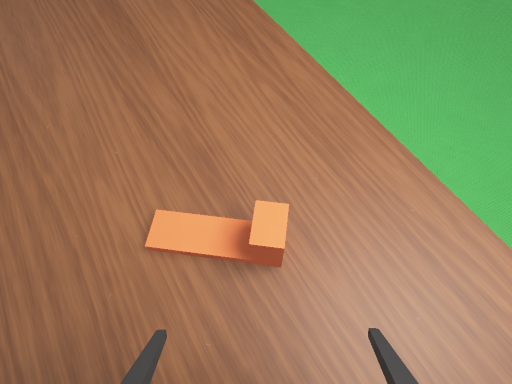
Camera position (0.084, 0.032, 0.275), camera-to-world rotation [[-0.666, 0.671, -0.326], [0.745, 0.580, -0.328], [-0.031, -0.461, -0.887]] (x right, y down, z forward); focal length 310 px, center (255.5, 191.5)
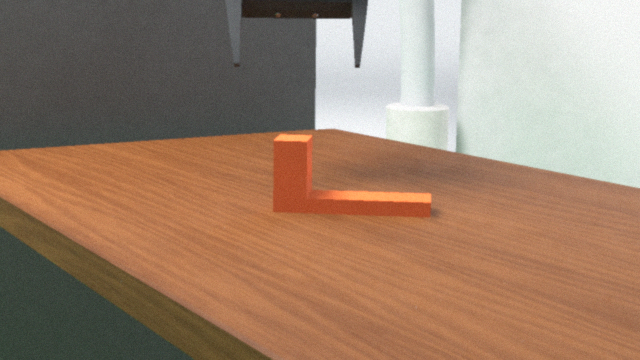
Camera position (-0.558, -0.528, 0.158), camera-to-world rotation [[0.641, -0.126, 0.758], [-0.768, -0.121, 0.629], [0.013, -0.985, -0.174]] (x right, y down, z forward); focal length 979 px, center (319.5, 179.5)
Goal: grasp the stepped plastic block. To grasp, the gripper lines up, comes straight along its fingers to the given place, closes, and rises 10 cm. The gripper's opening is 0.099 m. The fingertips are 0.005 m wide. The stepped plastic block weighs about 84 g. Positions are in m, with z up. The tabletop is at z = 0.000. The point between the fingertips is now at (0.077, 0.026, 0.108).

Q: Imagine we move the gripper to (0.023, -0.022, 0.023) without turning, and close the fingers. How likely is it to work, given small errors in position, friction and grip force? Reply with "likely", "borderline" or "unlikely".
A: likely
